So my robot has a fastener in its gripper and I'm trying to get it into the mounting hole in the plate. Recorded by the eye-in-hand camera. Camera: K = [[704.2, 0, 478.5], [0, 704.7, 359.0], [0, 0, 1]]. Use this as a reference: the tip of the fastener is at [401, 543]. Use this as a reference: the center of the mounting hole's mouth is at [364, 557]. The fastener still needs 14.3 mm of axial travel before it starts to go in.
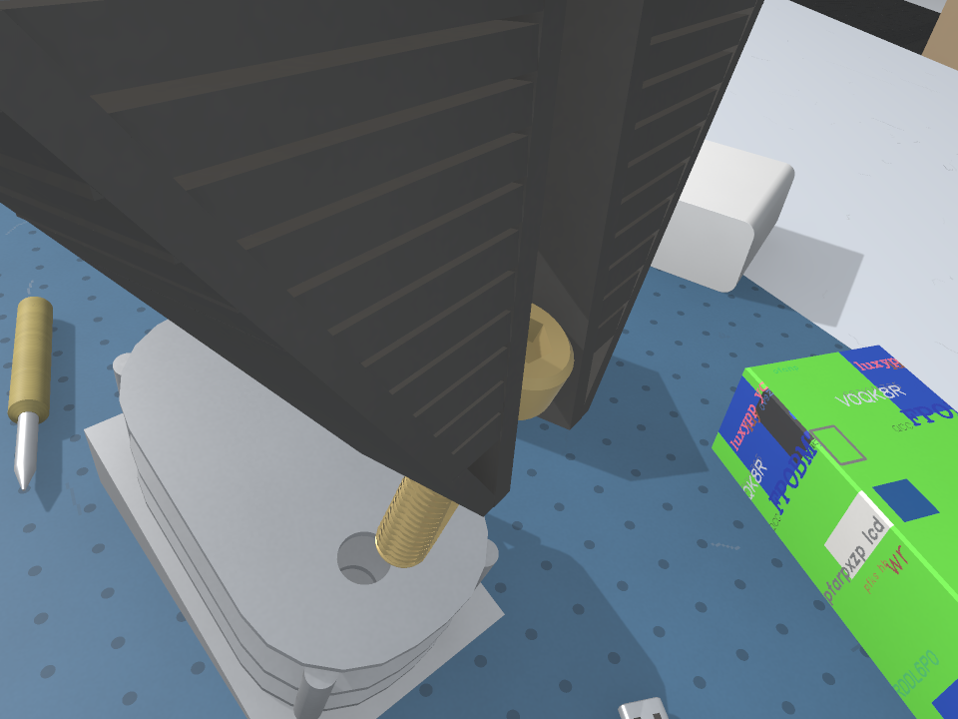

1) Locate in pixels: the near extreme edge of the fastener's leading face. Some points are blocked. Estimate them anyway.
[392, 566]
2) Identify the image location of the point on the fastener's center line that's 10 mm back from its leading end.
[421, 508]
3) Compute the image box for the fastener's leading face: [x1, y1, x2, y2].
[374, 518, 427, 568]
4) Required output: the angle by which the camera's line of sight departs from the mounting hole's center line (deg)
22.3
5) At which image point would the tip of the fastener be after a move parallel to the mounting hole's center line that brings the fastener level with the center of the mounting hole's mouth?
[385, 578]
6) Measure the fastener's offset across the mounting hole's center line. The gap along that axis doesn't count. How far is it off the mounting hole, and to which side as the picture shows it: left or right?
4 mm to the right
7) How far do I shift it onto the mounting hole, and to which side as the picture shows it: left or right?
4 mm to the left
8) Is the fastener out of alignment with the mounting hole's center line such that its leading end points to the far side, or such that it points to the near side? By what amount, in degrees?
5.8° to the near side
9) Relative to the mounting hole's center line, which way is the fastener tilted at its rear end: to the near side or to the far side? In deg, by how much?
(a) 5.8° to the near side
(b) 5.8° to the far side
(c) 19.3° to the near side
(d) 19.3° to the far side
b
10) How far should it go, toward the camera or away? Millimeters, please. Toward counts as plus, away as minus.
-2 mm
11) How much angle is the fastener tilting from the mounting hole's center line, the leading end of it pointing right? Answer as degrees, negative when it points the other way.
-2.9
